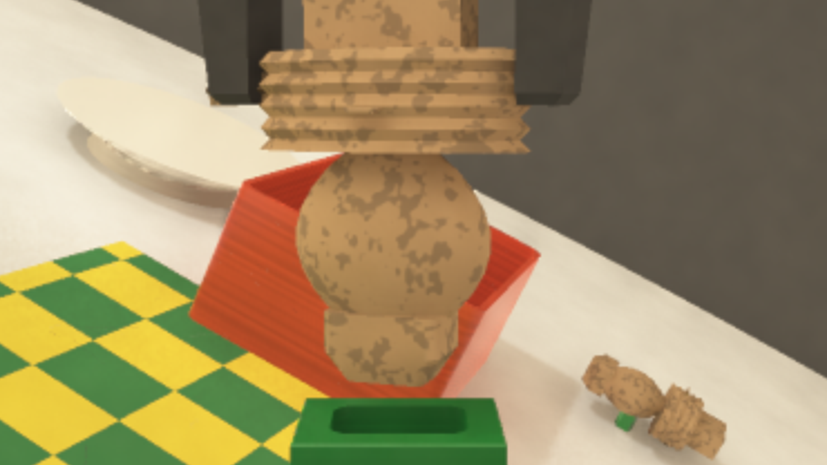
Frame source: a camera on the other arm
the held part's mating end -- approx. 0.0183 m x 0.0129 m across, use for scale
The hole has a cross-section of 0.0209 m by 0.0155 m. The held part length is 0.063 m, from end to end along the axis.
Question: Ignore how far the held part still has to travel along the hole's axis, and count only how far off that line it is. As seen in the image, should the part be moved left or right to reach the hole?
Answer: Right
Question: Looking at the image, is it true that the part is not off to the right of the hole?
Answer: Yes
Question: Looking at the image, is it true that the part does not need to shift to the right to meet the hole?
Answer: No
